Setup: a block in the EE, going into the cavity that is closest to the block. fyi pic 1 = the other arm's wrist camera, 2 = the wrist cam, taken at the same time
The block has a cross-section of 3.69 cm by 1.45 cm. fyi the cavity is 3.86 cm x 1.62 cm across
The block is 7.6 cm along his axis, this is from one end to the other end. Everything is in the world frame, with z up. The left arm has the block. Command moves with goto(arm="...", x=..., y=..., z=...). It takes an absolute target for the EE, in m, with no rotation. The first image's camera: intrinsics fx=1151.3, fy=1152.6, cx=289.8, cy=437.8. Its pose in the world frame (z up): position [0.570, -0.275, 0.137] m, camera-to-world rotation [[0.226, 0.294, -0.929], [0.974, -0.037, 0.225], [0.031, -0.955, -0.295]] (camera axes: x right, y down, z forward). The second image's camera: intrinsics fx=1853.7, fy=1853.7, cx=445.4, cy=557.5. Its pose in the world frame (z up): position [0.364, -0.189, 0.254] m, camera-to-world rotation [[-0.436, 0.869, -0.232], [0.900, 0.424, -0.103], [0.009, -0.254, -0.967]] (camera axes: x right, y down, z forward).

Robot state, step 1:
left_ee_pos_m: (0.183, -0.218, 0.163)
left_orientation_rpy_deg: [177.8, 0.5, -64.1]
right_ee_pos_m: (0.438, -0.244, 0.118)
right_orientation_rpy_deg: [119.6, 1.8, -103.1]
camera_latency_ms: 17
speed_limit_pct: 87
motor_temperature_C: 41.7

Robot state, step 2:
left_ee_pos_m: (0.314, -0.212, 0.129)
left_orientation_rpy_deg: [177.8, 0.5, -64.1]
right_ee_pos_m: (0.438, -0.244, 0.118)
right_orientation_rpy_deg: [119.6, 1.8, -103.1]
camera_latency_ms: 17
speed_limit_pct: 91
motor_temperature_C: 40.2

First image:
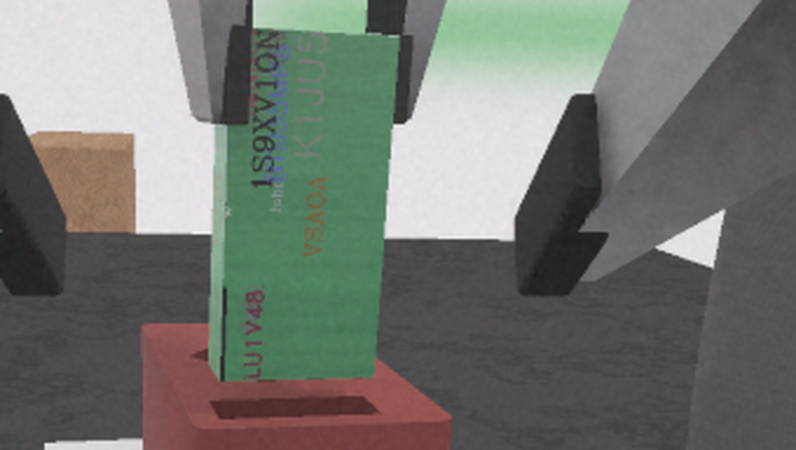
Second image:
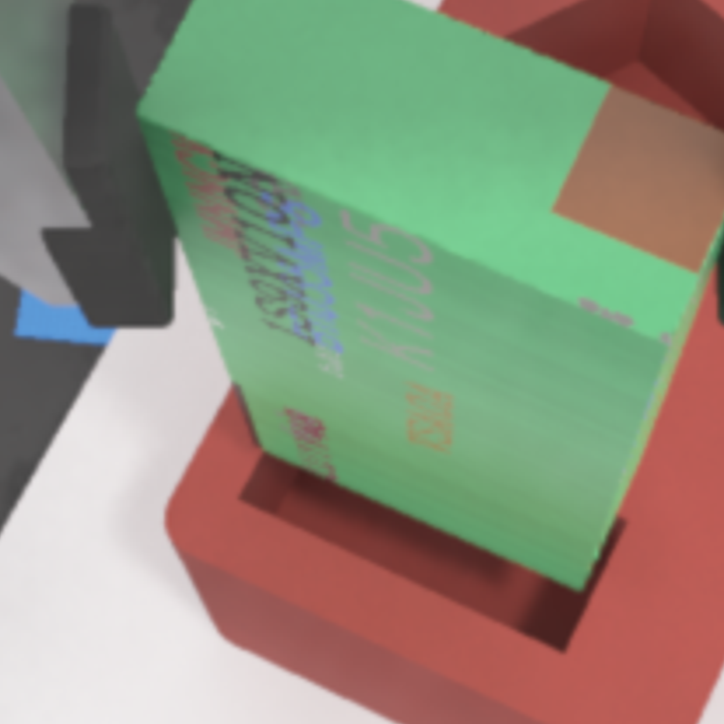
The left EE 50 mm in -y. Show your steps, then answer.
Now at (0.314, -0.212, 0.129)
Move by (0.000, -0.050, 0.000)
x: 0.314 + 0.000 = 0.314
y: -0.212 - 0.050 = -0.262
z: 0.129 + 0.000 = 0.129
Answer: goto(arm="left", x=0.314, y=-0.262, z=0.129)
